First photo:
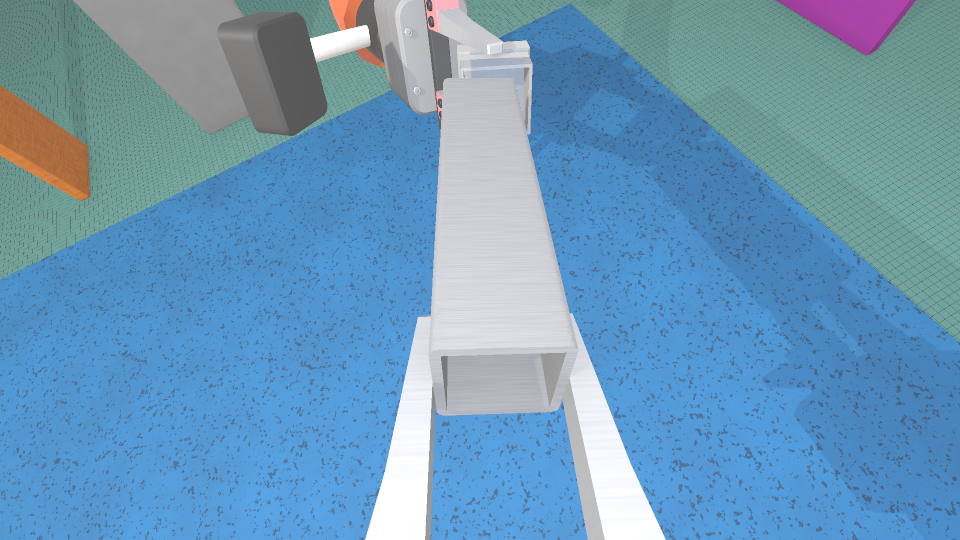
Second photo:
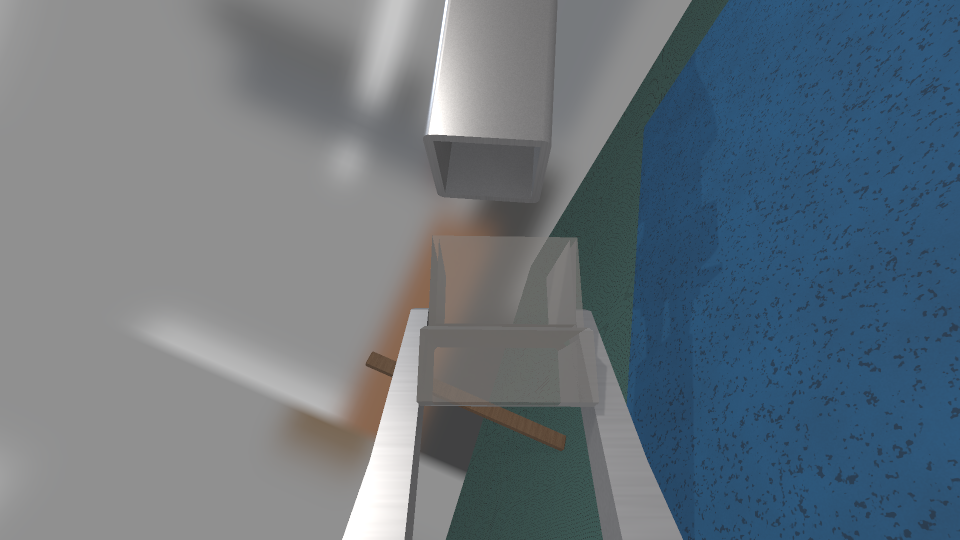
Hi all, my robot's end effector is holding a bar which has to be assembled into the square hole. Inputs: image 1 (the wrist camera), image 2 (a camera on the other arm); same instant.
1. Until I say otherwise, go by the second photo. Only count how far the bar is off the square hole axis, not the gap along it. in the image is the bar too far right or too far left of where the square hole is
too far left

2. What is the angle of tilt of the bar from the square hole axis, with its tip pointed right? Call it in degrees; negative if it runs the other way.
-5

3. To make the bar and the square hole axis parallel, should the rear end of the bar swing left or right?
left

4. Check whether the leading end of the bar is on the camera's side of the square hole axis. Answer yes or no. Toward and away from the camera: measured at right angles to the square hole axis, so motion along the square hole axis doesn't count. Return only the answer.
yes

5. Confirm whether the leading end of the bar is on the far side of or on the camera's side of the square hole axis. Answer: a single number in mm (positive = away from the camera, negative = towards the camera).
-9.6

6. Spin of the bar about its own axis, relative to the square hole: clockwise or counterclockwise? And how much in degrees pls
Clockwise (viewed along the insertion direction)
clockwise, 3°

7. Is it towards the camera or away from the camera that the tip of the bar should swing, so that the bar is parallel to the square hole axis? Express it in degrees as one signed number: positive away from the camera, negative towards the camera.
0

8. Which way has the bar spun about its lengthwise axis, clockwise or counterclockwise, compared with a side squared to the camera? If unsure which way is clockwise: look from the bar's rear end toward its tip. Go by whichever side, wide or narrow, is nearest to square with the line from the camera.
clockwise
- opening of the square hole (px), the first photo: (497, 103)
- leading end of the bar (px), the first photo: (478, 112)
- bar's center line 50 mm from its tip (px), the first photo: (484, 177)
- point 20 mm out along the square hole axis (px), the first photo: (499, 119)
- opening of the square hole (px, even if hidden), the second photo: (499, 260)
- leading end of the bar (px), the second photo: (487, 173)
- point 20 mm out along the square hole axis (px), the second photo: (499, 194)
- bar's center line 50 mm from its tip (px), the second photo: (501, 27)
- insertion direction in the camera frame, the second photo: [0.00, 0.95, -0.31]
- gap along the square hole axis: 21.0 mm
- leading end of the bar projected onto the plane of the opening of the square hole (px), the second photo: (487, 247)
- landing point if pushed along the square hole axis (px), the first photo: (477, 96)

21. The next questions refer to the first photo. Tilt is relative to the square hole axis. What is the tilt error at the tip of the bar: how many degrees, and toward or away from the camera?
5° toward the camera

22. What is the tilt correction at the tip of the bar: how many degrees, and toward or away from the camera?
5° away from the camera
